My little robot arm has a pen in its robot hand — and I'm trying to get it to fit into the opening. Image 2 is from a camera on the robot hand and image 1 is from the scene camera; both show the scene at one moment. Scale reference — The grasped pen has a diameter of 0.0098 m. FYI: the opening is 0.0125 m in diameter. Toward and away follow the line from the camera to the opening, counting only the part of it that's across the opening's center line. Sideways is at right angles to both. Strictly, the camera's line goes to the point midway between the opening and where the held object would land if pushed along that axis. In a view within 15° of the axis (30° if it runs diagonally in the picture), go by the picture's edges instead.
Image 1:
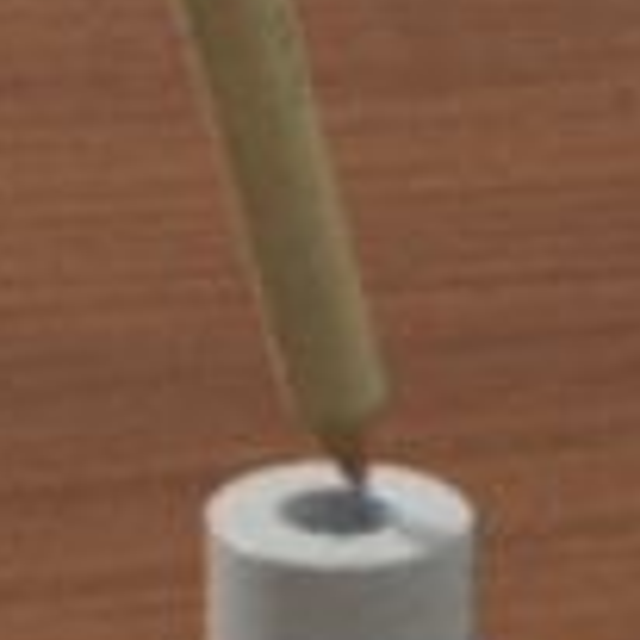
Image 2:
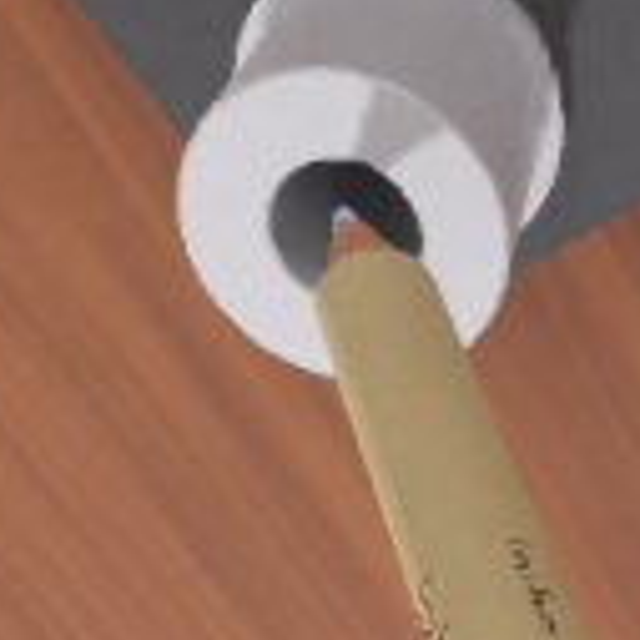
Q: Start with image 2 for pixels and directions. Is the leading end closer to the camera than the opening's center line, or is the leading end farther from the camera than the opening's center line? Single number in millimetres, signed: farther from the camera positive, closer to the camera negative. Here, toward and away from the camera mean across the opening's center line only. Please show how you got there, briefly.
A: Image 2: leading end at (342, 212), opening at (346, 233)
Image 1: leading end at (363, 498), opening at (340, 510)
Let g be the gap along the axis, d the offset away from image 2's camera, and s the offset to the right in image 2
s ≈ -0.9 mm
In image 2 it looks -1.4 mm out along the axis: 0.4 g + 0.92 d + 0.01 s = -1.4
In image 1 it looks 1.3 mm out along the axis: 0.92 g + 0.23 d - 0.32 s = 1.3
Solving: g = 1.7 mm, d = -2.2 mm
Final answer: -2.2
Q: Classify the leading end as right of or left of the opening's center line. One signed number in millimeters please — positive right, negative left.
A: -0.9
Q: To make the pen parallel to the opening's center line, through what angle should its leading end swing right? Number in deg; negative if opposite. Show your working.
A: Leading end at (342, 212)
30 mm back along its center line: (424, 423)
If it were straight, that would be at (270, 364)
The difference has a component of 165.1 px right
At about 14.98 px/mm, that's 165.1 / 14.98 = 11.0 mm
Its back end leans asin(11.0 / 30) = 22° that way, so its leading end points left
Final answer: 22
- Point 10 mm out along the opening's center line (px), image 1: (341, 419)
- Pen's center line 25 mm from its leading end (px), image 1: (312, 306)
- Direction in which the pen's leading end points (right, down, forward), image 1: [0.12, 0.74, 0.66]
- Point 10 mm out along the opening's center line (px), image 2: (325, 279)
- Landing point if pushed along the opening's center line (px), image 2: (345, 205)
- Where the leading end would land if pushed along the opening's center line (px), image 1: (363, 513)
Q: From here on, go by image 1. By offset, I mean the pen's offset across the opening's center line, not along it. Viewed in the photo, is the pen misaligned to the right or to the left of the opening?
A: Right
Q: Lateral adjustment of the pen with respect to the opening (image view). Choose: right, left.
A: Left
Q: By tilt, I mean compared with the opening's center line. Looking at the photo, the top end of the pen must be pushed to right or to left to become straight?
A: right
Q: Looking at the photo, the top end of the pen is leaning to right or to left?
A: left
